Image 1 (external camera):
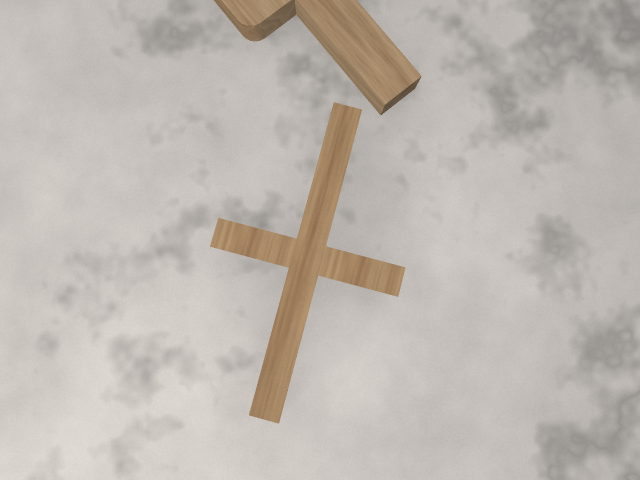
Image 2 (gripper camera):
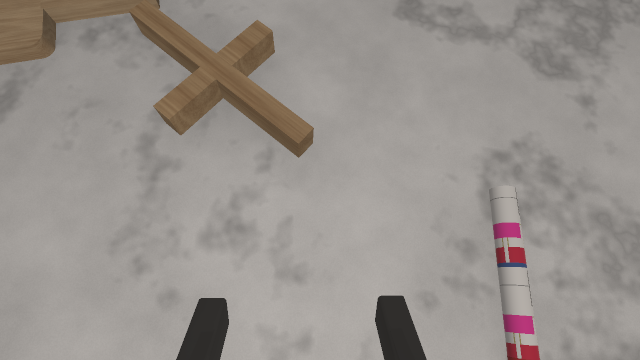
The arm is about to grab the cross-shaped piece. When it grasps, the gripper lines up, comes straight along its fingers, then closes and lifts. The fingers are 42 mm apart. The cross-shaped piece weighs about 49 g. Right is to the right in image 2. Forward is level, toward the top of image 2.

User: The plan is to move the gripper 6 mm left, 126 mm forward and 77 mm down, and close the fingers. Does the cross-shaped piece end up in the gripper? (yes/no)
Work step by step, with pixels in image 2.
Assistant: Open fingertips: (262, 91) and (329, 92)
Their height above the table: 36 mm
Way in: clear.
Between the pads: nothing. They close 15 mm to the side of it.
Answer: no
